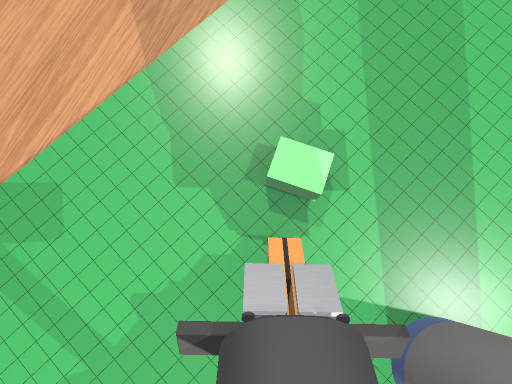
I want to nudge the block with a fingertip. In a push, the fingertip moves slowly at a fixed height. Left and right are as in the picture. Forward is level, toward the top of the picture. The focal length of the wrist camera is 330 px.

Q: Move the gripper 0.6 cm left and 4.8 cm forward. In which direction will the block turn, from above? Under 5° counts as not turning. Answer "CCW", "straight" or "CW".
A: CW

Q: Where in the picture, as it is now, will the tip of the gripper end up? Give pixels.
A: [271, 162]

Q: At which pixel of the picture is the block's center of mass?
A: [298, 169]

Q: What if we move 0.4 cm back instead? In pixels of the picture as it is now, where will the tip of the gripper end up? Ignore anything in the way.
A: [283, 259]

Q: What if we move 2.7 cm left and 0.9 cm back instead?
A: [230, 269]

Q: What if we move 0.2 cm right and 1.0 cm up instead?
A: [289, 249]

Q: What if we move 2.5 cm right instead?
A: [331, 250]
